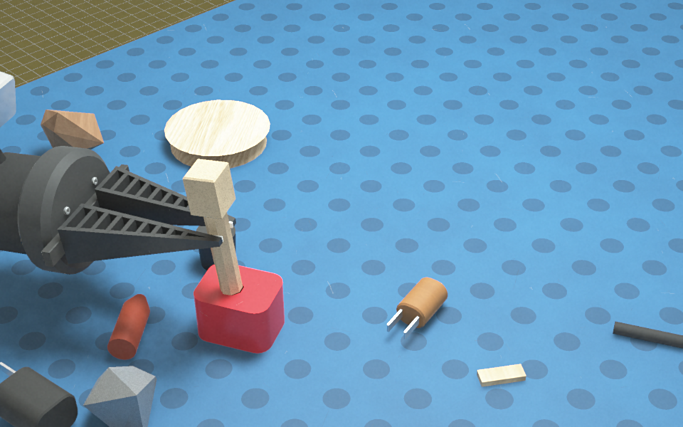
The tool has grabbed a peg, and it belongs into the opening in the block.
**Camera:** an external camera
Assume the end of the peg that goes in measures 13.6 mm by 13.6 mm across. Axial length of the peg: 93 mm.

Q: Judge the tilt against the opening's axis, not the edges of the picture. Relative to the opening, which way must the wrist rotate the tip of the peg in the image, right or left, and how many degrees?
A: Left, 5 degrees
